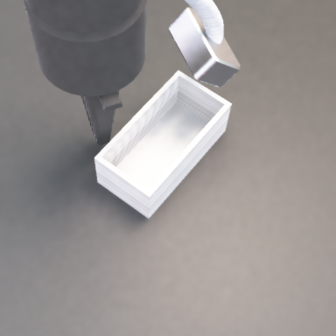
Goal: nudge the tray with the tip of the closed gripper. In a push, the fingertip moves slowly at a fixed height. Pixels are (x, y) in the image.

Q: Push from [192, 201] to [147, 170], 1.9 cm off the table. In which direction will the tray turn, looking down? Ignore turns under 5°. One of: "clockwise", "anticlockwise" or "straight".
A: clockwise

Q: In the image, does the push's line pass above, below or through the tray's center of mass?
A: Below it

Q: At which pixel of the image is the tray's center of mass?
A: [163, 146]
